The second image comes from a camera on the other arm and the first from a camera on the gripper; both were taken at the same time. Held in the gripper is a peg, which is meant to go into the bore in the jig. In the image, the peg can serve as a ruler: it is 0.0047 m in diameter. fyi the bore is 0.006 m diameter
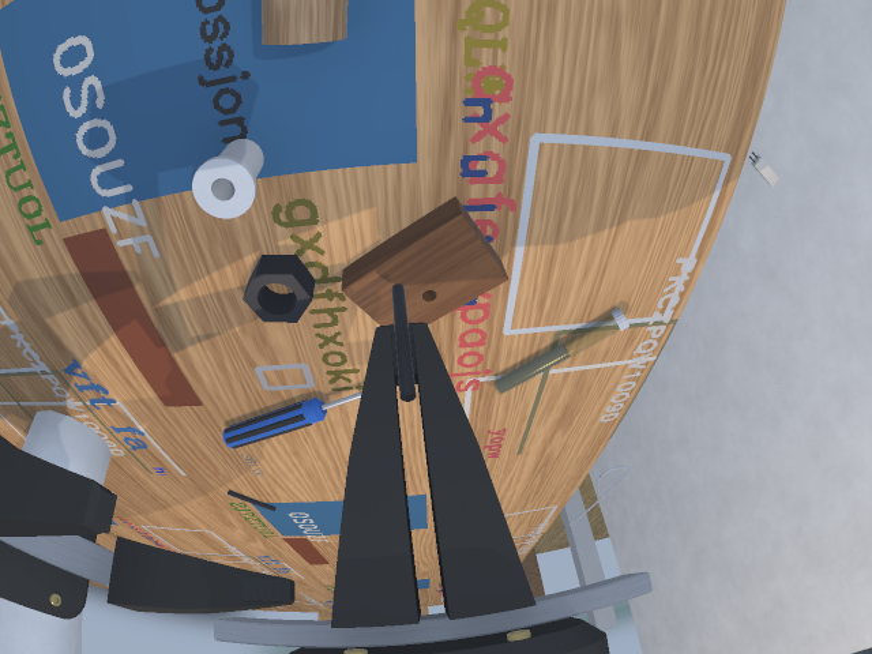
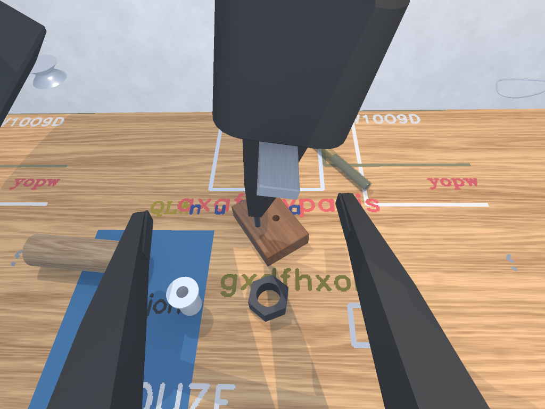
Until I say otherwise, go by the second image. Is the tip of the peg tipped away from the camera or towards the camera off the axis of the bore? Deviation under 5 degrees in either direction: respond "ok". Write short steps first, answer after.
Tip at [257, 225]
10 mm back along its center line: [256, 217]
If it were straight, that would be at [256, 217]
The difference has a component of 0.0 px away from the camera
At about 1.15 px/mm, that's 0.0 / 1.15 = 0.0 mm
Its tail end leans asin(0.0 / 10) = 0° that way
Answer: ok
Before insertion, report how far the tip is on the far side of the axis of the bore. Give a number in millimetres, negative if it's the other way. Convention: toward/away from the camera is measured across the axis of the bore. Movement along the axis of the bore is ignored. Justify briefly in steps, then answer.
The second image: tip at [257, 225], bore at [275, 218]
The first image: tip at [398, 288], bore at [429, 295]
Let g be the gap along the axis, d the offset away from the second image's camera, and s the offset to the right in the second image
s ≈ -14.5 mm
In the second image it looks -4.6 mm out along the axis: 0.55 g + 0.83 d + 0.04 s = -4.6
In the first image it looks -10.9 mm across the axis (right is positive): 1.0 d - 0.02 s = -10.9
Solving: g = 9.6 mm, d = -11.2 mm
Answer: -11.2
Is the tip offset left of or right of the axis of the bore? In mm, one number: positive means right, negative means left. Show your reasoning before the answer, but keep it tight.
Tip at [257, 225], bore at [275, 218]
Gap along the axis ≈ 9.7 mm
Pushed straight in, it lands at [258, 231]
Its miss has a component of 18.4 px left
Scale that way ≈ 1.28 px/mm
Offset = 18.4 / 1.28 = 14.4 mm
Answer: -14.4
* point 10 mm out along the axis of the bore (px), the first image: [432, 312]
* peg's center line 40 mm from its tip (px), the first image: [405, 373]
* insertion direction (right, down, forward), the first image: [-0.12, -0.70, 0.70]
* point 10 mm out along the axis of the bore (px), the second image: [275, 210]
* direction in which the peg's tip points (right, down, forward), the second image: [0.03, 0.59, 0.81]
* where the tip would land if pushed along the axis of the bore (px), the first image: [396, 272]
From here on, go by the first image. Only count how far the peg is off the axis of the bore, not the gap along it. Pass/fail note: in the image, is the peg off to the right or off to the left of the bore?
Off to the left
